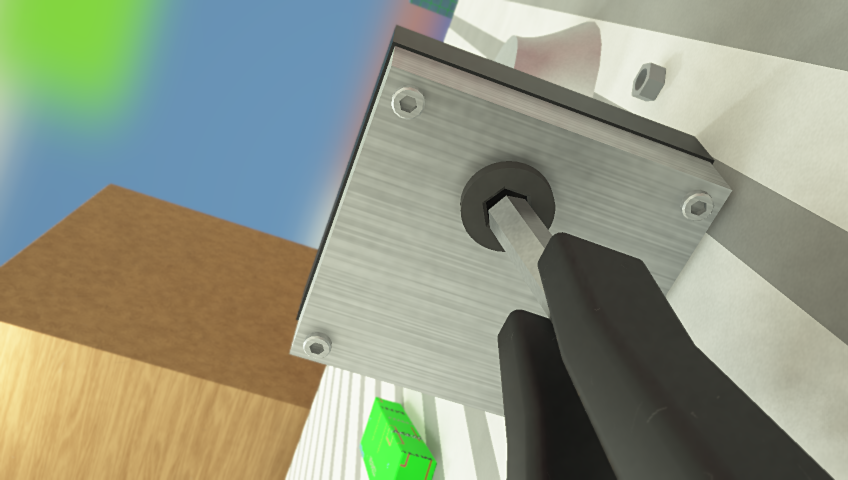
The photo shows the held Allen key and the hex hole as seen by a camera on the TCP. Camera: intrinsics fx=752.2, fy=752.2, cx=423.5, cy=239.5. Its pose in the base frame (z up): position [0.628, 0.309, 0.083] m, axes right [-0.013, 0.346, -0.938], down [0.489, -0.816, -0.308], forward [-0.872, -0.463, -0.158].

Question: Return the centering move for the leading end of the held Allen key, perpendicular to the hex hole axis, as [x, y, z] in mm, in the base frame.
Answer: [0.0, -0.4, -0.7]

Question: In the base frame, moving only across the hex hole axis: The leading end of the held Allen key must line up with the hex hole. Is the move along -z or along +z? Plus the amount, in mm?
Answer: 0.7 mm -z

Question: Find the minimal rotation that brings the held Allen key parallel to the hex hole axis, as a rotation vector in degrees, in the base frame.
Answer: [0, -20, 1]

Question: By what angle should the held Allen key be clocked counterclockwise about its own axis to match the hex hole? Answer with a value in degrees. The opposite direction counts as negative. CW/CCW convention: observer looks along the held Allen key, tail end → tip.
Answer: 1

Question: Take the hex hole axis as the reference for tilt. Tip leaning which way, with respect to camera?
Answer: Toward the camera.

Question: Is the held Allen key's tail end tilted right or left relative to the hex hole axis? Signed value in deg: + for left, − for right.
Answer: -16

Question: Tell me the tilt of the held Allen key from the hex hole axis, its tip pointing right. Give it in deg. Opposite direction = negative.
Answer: -16

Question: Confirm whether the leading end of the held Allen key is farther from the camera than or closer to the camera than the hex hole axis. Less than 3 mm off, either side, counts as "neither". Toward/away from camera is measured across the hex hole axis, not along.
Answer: neither

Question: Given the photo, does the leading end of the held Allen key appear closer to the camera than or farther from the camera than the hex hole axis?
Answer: Closer
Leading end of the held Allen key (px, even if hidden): (506, 212)
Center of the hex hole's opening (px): (507, 211)
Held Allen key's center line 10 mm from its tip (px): (526, 240)
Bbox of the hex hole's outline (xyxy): [486, 191, 529, 230]
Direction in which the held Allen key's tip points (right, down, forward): [-0.31, -0.58, 0.75]
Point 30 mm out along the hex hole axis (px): (522, 289)
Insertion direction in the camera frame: [0.01, -0.49, 0.87]
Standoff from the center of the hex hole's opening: 1.6 mm
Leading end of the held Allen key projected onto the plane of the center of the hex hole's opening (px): (505, 208)
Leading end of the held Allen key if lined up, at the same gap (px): (508, 214)
